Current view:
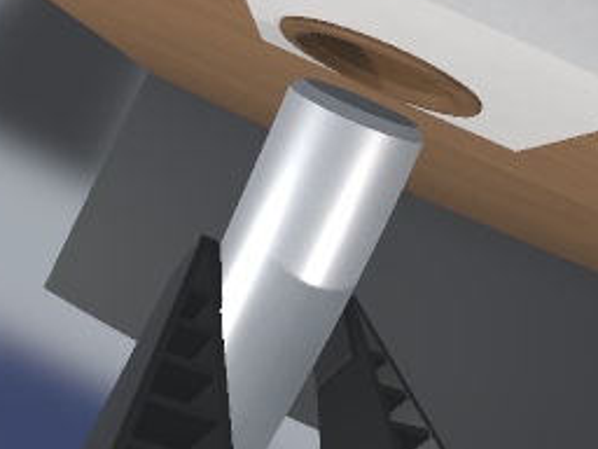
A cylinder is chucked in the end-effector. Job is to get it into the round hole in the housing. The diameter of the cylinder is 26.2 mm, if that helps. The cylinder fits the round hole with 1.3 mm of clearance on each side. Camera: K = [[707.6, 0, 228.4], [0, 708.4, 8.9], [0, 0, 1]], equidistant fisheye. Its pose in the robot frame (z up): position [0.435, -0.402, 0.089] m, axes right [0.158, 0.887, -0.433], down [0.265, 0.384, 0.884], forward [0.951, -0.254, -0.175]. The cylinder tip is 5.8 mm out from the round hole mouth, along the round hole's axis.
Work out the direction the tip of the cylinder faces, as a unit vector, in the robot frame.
[-0.24, -0.01, -0.97]
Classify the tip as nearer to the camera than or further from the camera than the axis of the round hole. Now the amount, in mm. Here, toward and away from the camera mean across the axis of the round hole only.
Can't tell exactly from this view: somewhere between 5.0 mm nearer and 5.0 mm further. A closer look or another angle would help.
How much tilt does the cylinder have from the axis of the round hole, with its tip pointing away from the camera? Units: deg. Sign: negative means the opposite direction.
-14
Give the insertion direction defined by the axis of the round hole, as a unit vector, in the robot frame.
[0.00, 0.00, -1.00]
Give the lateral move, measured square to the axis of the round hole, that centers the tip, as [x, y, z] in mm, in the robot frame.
[-1.1, 0.5, 0.0]
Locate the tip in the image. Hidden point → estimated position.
[361, 102]
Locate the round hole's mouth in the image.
[377, 73]
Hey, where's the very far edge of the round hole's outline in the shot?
[372, 85]
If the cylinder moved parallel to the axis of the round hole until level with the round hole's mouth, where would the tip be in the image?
[374, 73]
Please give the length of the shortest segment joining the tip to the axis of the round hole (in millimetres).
1.3 mm
